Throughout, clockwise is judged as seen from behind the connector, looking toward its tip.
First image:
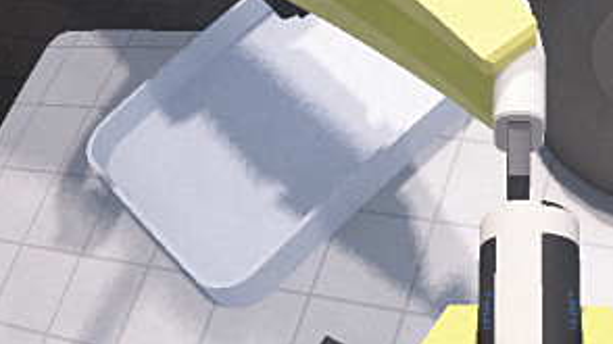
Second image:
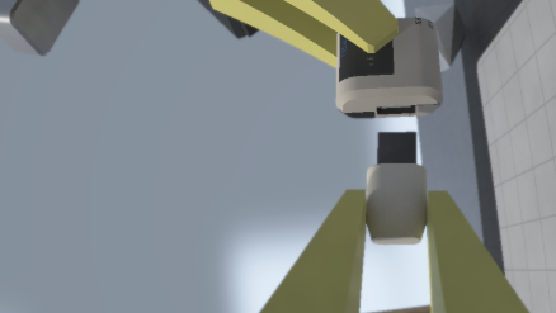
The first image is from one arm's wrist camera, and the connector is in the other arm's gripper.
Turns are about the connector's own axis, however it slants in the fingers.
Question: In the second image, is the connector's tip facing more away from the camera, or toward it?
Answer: away
